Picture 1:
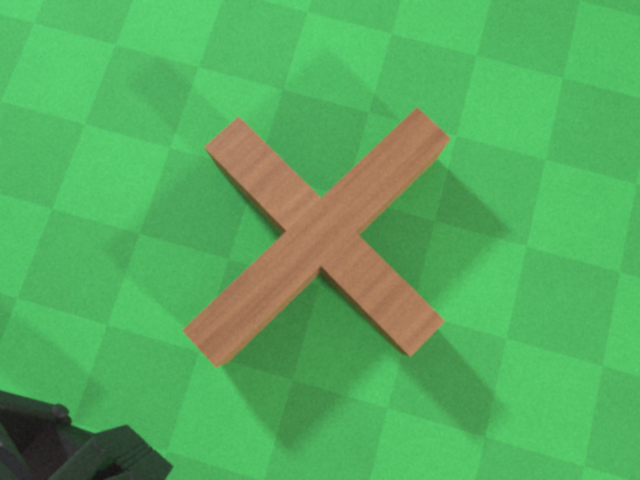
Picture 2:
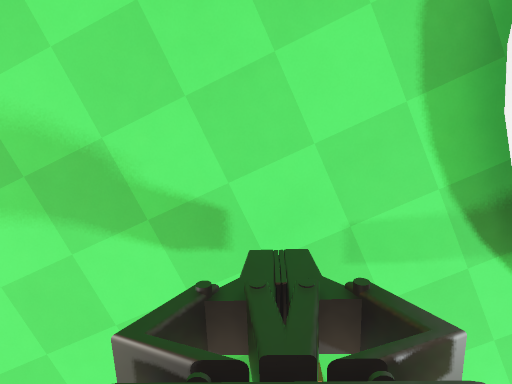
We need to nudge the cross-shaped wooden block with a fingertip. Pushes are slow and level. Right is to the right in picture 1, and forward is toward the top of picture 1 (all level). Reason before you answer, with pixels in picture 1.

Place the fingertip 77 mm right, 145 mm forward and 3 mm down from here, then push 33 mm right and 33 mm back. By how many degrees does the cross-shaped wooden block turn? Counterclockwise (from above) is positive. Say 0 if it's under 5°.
Center of mass: (320, 236)
Path: (357, 67) to (445, 149)
Looking along the push, its line passes 57 mm left of the center of mass.
Pushing on the left turns it clockwise.
Answer: -24
